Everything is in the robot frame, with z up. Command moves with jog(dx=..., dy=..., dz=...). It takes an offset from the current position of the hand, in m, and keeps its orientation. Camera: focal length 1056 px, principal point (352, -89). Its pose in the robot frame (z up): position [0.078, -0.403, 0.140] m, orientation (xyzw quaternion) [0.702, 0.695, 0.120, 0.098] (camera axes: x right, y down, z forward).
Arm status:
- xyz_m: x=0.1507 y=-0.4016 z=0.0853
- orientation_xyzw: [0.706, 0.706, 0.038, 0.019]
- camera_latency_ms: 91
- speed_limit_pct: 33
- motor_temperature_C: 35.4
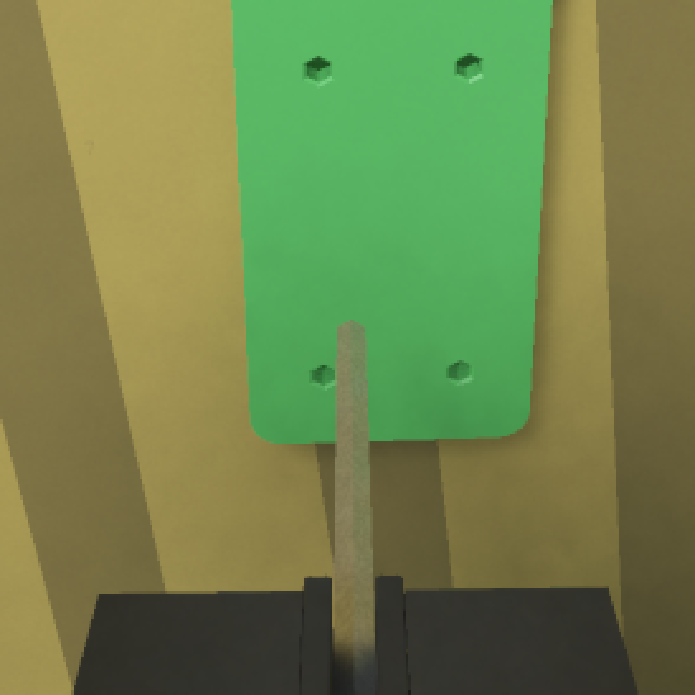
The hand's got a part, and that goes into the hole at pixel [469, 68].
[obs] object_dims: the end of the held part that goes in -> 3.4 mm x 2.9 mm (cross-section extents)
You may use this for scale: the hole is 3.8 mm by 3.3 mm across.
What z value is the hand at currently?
0.0853

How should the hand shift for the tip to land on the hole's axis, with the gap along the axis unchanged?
jog(dx=-0.0090, dy=0.0177, dz=0.0000)
